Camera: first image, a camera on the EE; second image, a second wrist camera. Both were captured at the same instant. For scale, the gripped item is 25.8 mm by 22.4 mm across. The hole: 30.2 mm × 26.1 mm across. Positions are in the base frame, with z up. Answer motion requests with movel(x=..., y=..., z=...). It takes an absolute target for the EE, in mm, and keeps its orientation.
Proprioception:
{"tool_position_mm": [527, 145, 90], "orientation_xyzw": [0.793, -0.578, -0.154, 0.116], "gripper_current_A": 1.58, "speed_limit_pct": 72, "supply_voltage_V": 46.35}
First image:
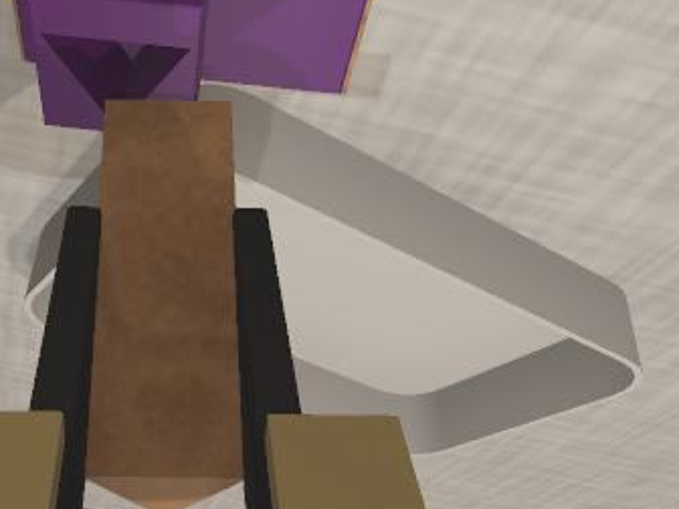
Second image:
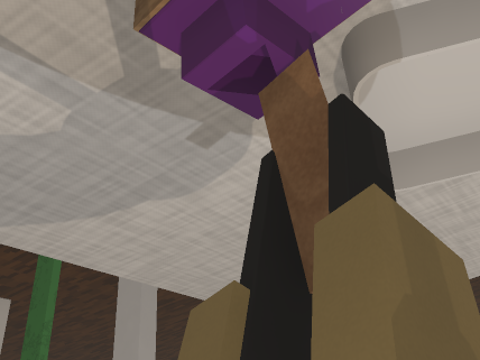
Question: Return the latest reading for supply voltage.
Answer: 46.35 V
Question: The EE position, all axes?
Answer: [527, 145, 90]
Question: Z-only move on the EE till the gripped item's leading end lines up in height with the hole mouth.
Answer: movel(x=527, y=145, z=87)
